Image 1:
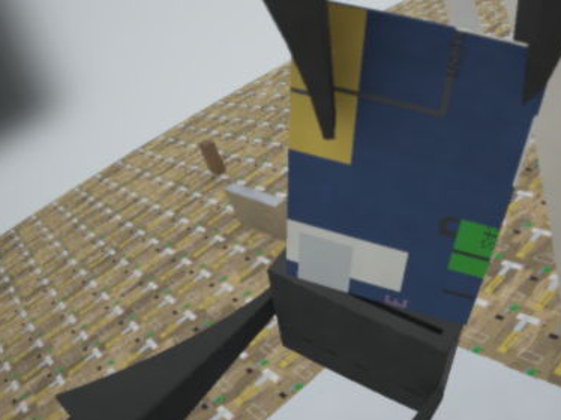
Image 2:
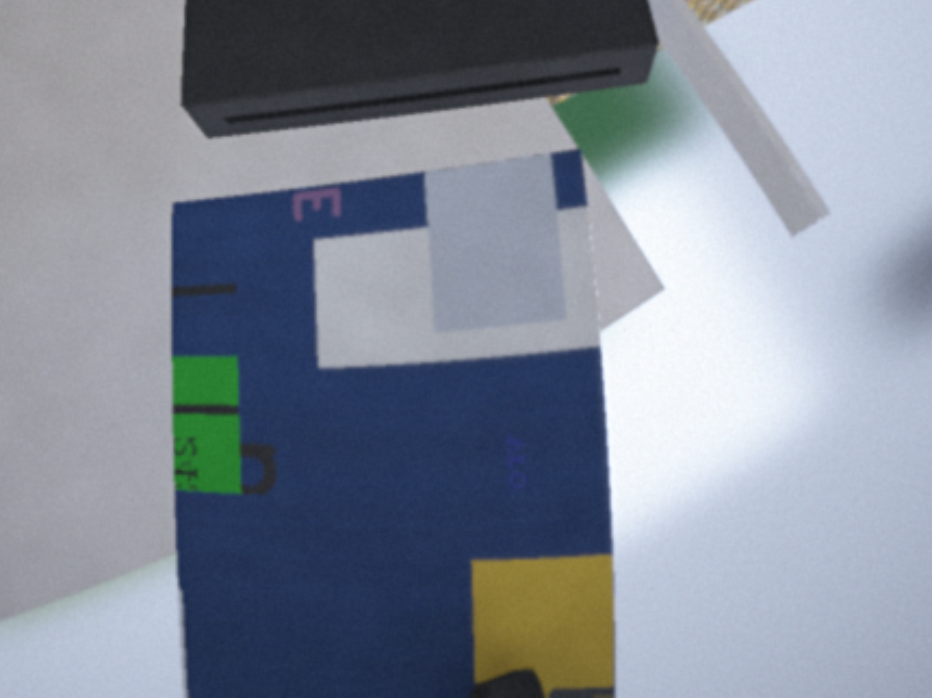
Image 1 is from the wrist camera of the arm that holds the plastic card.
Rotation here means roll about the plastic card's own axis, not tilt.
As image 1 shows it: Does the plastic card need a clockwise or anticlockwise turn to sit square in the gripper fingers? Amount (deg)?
17° anticlockwise
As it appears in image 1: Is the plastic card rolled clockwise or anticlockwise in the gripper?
clockwise
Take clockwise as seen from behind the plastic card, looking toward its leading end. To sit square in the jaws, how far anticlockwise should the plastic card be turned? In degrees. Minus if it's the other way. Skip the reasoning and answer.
17
